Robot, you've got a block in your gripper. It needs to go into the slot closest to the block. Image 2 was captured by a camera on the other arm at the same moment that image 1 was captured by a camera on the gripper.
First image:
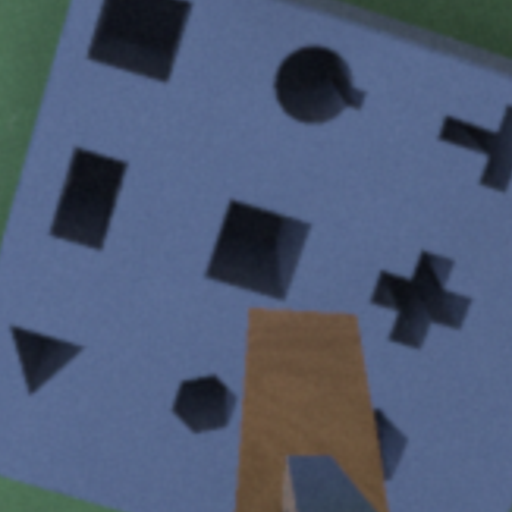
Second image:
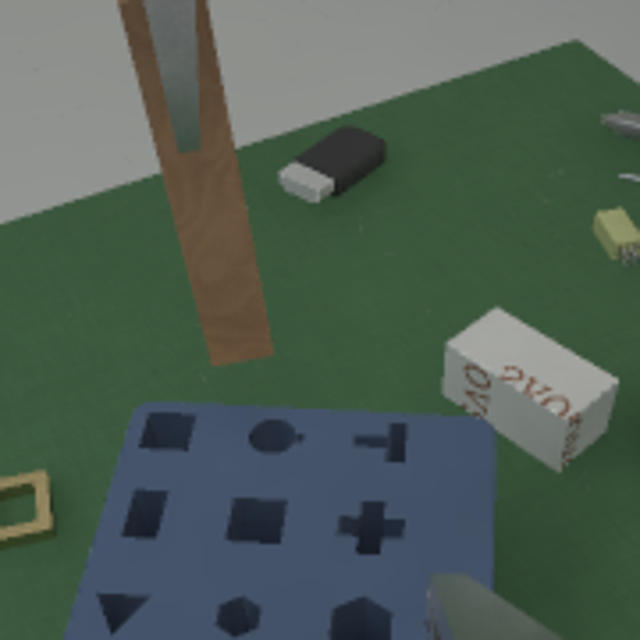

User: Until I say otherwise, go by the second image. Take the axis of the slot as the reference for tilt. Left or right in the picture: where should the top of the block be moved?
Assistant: Right
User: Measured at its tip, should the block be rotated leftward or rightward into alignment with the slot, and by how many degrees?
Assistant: Leftward, 3°
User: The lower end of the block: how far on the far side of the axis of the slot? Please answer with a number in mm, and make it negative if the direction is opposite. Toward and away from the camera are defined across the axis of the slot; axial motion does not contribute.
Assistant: 3.9
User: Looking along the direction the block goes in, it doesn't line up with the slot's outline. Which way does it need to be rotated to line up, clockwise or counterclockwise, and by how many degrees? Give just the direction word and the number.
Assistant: clockwise 15
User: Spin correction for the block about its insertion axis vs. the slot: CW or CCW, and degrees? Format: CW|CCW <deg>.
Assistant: CW 15
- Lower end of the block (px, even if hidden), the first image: [298, 359]
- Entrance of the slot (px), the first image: [257, 250]
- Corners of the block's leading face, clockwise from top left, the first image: [253, 311], [350, 316], [342, 405], [248, 400]
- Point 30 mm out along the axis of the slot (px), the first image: [265, 305]
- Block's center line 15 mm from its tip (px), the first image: [300, 403]
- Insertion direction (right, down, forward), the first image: [0.03, -0.30, 0.95]
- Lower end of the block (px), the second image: [240, 342]
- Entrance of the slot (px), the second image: [256, 520]
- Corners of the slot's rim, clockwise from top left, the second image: [234, 497], [287, 500], [280, 544], [224, 540]
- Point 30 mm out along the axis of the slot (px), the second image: [245, 448]
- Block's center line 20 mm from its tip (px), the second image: [225, 273]
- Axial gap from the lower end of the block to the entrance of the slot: 62.3 mm
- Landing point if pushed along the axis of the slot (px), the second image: [264, 508]
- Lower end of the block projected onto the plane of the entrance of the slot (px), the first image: [274, 230]
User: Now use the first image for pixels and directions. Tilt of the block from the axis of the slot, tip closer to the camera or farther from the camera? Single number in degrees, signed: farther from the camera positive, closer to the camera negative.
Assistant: 1
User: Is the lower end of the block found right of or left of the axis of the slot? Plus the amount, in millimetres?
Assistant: 3.5 mm right
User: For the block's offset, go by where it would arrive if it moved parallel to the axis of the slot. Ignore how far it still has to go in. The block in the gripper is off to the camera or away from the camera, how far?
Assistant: To the camera, 3.2 mm.
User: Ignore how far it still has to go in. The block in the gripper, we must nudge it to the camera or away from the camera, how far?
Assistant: Away from the camera, 3.2 mm.
